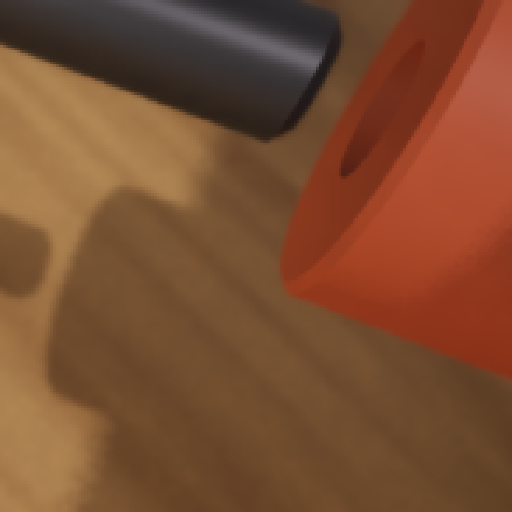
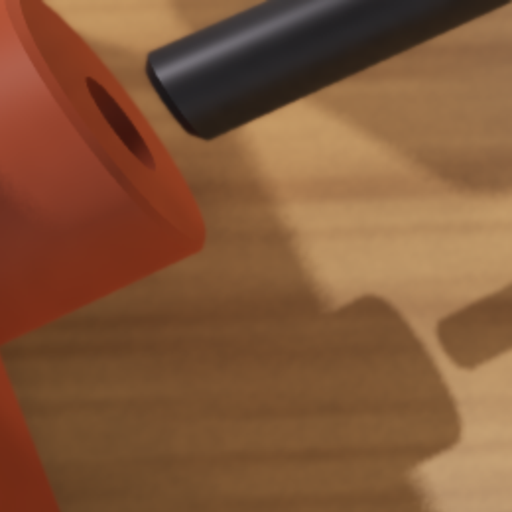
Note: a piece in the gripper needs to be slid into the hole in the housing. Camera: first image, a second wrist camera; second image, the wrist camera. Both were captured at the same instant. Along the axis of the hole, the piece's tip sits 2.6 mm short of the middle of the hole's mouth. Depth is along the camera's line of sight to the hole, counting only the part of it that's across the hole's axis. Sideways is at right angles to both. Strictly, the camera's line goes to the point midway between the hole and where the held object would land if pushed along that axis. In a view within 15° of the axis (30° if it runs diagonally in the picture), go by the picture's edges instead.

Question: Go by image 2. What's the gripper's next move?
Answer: It's lined up and straight, so slide it straight in.
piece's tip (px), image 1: (314, 84)
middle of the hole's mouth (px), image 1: (380, 110)
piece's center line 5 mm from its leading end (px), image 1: (185, 37)
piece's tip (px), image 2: (169, 102)
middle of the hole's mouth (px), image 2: (122, 124)
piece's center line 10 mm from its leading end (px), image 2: (347, 22)
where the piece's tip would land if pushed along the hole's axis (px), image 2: (121, 123)
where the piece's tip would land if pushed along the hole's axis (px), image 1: (382, 109)
